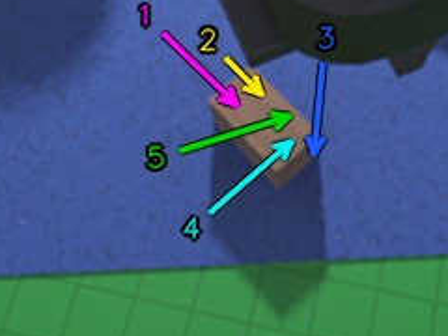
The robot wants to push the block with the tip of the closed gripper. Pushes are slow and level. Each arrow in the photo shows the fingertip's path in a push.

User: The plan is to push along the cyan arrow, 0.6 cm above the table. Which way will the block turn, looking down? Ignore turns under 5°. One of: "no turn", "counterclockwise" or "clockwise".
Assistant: counterclockwise
